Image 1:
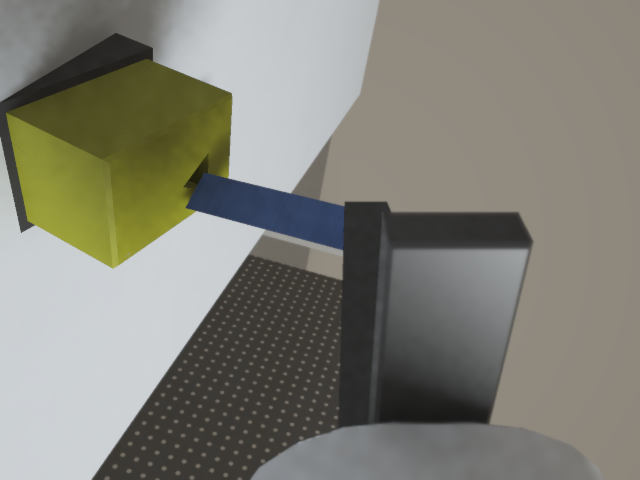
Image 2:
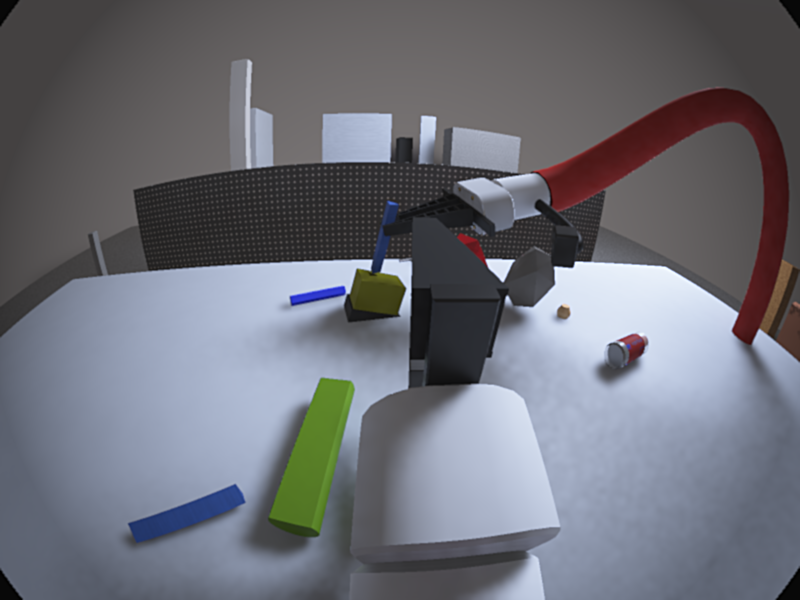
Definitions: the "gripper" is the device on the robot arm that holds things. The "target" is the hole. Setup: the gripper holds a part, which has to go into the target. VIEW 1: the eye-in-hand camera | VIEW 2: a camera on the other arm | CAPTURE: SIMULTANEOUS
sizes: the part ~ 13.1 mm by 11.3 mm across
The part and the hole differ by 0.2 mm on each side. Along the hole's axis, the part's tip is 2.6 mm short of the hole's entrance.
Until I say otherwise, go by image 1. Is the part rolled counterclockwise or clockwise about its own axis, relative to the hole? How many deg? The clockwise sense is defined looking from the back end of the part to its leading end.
0°
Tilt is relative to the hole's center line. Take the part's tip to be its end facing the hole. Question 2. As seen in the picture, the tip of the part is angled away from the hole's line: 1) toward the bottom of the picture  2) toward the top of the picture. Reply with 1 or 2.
1
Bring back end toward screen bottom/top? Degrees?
Toward screen bottom, 10°
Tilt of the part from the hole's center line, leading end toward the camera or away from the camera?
away
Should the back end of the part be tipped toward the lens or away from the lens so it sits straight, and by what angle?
Away from the lens, 2°
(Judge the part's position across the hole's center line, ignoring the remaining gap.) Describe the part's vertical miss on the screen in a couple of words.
Too far down
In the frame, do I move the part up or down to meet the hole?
up
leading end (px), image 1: [199, 196]
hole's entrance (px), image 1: [200, 176]
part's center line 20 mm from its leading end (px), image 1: [255, 211]
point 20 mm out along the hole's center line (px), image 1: [252, 201]
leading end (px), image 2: [374, 271]
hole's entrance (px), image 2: [372, 274]
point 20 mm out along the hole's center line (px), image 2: [376, 258]
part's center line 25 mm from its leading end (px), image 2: [379, 252]
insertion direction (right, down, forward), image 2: [-0.29, 0.88, 0.37]
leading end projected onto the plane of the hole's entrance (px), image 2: [374, 273]
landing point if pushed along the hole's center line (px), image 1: [193, 193]
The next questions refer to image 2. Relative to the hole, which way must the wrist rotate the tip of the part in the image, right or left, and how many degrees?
Left, 2 degrees
